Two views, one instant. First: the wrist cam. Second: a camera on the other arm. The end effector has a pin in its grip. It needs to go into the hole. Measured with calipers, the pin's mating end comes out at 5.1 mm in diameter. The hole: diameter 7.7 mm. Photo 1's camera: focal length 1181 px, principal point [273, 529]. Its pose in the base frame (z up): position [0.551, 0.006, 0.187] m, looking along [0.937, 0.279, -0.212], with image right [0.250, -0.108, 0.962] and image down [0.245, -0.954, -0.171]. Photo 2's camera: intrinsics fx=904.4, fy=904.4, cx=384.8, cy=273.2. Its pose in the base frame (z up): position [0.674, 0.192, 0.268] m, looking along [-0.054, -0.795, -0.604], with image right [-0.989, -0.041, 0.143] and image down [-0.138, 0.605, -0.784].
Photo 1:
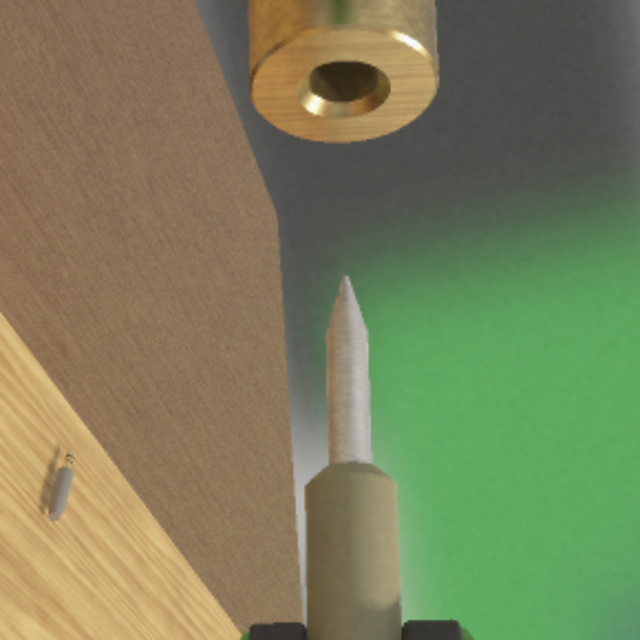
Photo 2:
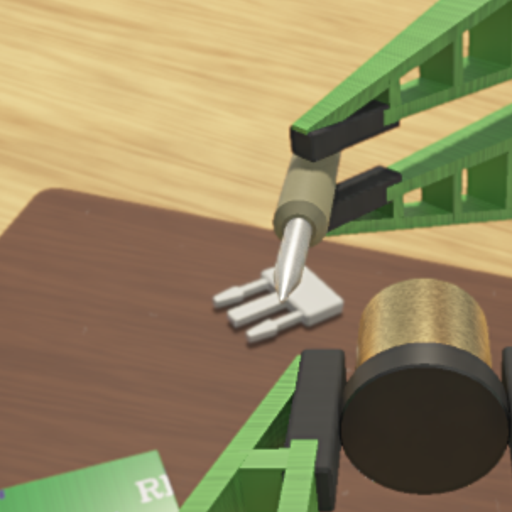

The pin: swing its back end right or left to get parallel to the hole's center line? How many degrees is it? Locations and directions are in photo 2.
0°
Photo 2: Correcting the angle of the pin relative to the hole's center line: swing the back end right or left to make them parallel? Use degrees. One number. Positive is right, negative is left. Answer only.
0
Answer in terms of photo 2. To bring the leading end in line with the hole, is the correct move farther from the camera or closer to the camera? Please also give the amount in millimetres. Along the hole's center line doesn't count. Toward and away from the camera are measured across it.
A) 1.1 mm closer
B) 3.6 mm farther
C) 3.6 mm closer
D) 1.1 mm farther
C
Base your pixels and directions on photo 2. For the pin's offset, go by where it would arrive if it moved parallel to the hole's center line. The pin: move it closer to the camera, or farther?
Closer
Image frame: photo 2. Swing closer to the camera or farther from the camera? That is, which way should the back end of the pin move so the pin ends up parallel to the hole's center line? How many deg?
0°
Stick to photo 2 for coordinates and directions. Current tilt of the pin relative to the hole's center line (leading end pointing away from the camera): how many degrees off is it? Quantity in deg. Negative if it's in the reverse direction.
0
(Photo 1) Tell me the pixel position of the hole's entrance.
[343, 90]
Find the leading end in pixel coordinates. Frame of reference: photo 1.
[345, 277]
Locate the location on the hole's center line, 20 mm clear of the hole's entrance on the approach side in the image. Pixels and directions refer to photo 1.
[347, 261]
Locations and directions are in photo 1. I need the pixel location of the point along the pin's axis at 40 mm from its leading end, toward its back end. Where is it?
[353, 594]
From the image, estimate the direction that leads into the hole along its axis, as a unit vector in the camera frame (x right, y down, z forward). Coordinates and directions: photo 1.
[-0.01, -0.97, 0.25]
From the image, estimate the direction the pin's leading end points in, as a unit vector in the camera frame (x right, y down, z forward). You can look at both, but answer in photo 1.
[-0.01, -0.96, 0.26]
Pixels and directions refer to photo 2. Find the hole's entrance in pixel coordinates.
[422, 331]
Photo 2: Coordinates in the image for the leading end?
[281, 301]
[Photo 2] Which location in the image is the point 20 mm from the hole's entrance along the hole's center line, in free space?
[421, 266]
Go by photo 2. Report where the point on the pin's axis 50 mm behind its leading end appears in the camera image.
[312, 174]
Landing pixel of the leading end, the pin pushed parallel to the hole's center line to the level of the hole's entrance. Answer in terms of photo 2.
[273, 335]
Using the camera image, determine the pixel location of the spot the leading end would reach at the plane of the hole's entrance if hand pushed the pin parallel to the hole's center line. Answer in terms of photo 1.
[343, 205]
